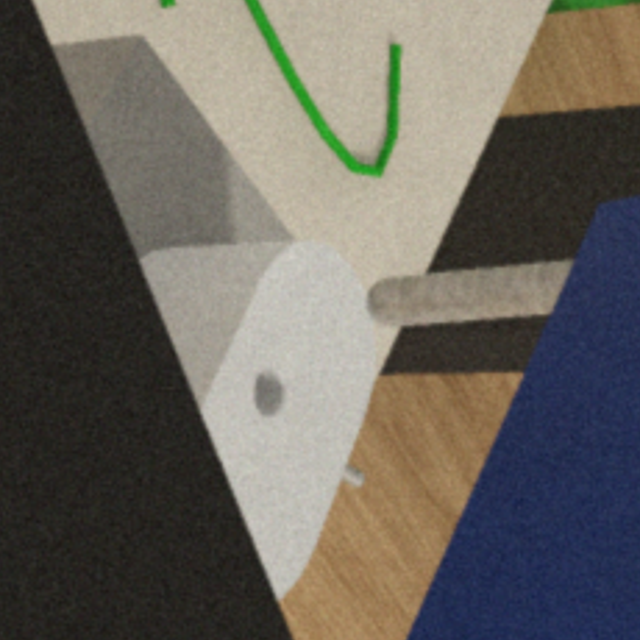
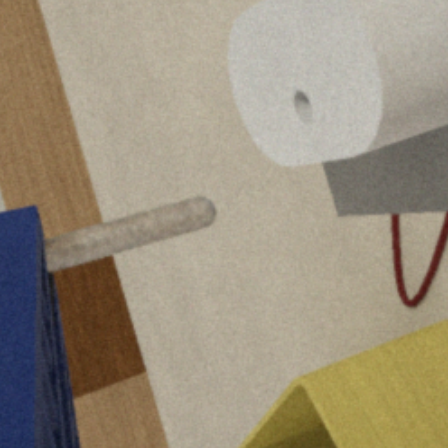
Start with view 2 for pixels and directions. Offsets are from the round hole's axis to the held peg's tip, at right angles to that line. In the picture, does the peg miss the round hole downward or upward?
It misses downward in the picture.

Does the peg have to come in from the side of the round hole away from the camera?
Yes

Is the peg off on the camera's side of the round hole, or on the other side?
the other side

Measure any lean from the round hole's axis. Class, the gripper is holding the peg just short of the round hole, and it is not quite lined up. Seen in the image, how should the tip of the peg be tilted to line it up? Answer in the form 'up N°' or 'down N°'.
up 3°

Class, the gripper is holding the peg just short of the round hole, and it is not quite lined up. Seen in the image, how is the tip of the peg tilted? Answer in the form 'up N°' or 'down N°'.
down 3°

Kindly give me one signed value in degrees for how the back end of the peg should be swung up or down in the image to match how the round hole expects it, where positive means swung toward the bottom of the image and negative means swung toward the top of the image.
+3°

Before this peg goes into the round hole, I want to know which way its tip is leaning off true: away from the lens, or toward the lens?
Toward the lens
